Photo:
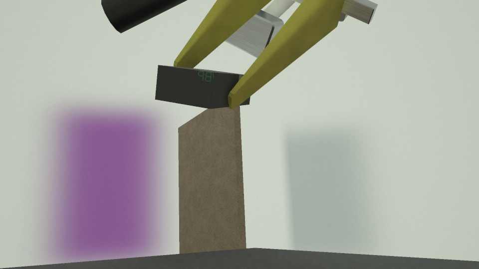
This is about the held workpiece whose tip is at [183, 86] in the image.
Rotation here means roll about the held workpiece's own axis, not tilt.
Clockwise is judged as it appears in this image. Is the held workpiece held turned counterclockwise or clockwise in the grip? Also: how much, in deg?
Counterclockwise, 19°

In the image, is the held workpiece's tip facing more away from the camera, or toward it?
Toward

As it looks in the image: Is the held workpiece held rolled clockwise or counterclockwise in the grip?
Counterclockwise
